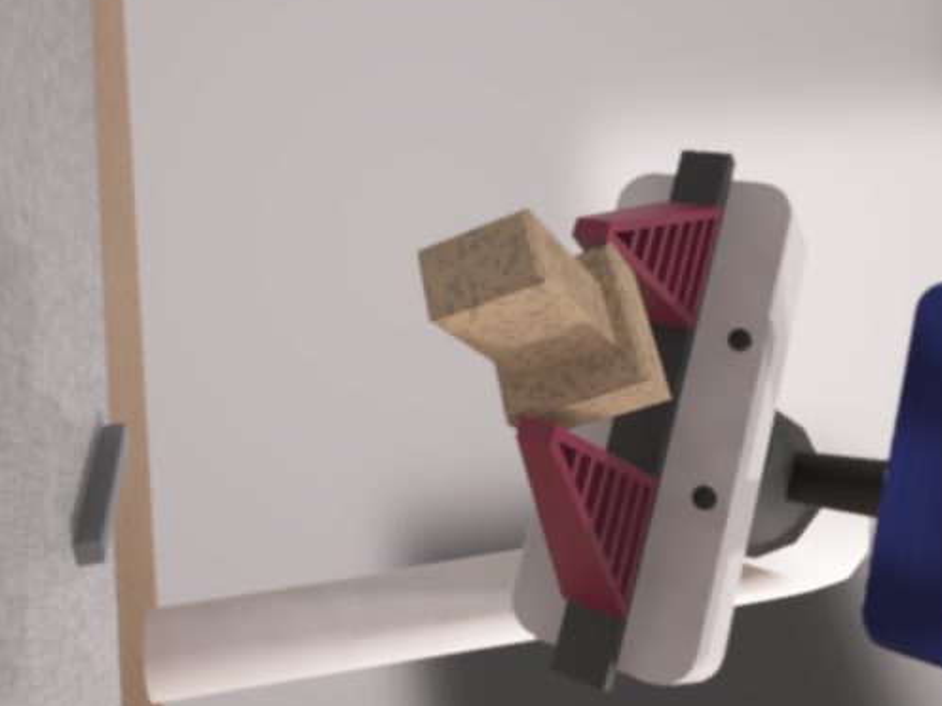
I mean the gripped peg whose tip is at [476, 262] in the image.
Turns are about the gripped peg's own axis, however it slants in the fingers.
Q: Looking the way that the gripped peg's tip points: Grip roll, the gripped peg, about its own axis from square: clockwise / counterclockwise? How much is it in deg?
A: Clockwise, 30°

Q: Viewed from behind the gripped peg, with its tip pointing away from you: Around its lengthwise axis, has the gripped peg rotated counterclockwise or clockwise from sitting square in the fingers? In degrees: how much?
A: Clockwise, 30°

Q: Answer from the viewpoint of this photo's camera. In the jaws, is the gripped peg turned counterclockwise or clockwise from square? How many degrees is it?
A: Counterclockwise, 30°
